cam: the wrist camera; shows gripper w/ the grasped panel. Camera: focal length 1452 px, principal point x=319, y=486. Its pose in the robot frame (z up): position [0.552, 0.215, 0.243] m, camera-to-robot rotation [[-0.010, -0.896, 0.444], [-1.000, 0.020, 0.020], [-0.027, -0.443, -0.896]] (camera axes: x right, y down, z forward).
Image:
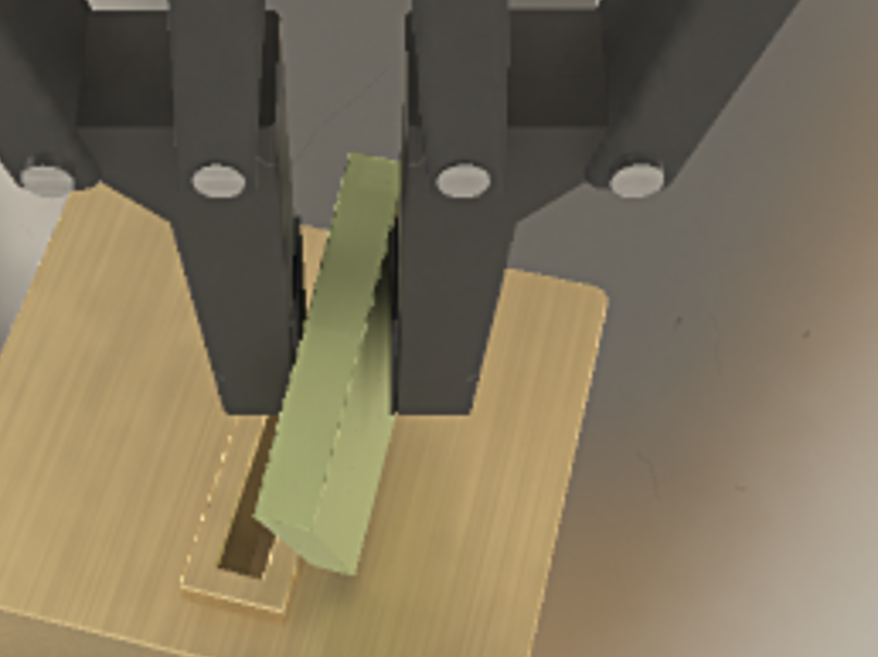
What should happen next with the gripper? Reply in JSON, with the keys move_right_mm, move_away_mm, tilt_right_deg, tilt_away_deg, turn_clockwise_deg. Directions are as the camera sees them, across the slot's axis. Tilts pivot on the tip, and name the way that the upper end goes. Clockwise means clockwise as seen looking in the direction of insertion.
{"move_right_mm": -13.9, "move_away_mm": 2.1, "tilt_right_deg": 5, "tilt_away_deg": 18, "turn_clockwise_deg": 0}
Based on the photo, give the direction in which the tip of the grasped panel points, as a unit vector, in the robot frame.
[0.32, -0.07, -0.95]
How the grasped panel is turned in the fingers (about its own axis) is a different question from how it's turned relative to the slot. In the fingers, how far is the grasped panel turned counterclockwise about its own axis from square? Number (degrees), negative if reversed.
-14
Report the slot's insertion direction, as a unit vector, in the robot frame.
[0.00, 0.00, -1.00]
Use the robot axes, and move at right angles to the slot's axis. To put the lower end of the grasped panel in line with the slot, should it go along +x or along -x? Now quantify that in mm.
+x, 1.6 mm
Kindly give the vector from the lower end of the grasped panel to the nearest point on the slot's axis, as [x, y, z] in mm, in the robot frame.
[1.6, 14.0, 0.0]
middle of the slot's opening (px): x=277, y=452
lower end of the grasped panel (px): x=367, y=438
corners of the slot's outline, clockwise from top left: x=292, y=337, x=334, y=346, x=262, y=577, x=217, y=566
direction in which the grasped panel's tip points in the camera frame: [0.09, 0.13, 0.99]
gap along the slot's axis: 6.9 mm
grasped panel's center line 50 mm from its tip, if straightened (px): x=368, y=243
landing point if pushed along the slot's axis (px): x=367, y=459
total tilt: 19°
